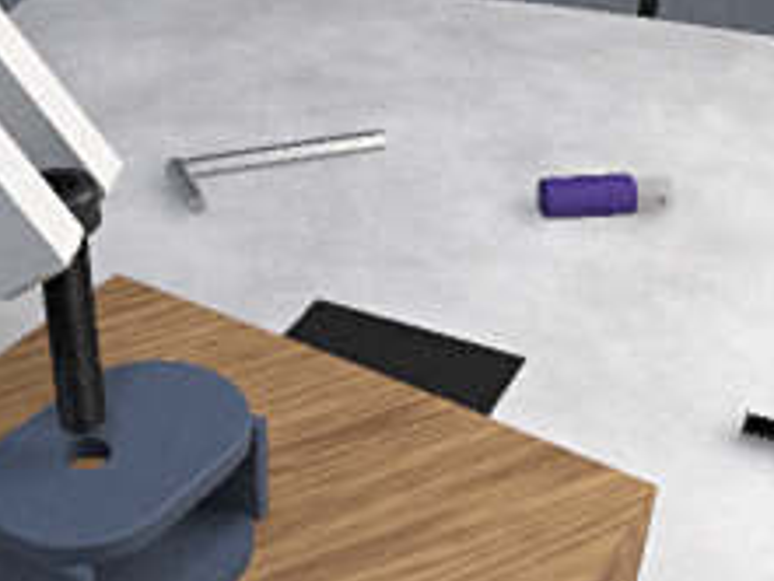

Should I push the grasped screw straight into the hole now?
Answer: Yes. It's lined up and straight, so guide it straight in.
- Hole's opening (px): (87, 453)
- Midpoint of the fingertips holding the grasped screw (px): (67, 236)
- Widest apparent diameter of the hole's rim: 50 px
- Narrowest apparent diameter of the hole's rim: 31 px
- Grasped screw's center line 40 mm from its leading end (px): (58, 207)
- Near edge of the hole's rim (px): (88, 469)
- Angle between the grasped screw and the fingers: 34 deg
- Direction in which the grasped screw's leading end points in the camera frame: [0.06, 0.77, 0.63]
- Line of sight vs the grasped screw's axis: 53 deg
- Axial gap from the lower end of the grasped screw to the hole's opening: 6.6 mm
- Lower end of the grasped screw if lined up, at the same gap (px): (83, 422)
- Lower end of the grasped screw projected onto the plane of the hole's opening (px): (86, 453)
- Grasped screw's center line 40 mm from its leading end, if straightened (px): (58, 207)
